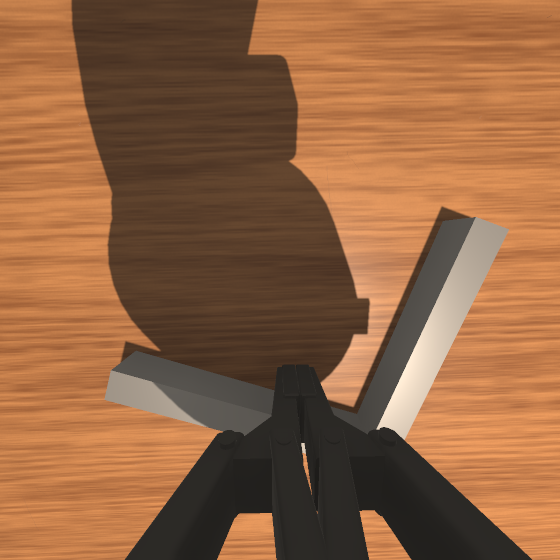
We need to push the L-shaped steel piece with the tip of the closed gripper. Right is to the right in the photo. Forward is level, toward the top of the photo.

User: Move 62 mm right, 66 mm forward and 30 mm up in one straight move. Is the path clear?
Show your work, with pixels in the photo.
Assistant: Path of the gripper's tip: (295, 384) to (541, 231)
Height above the table: 11 mm to 41 mm
Nothing is in the way.
Answer: Yes.
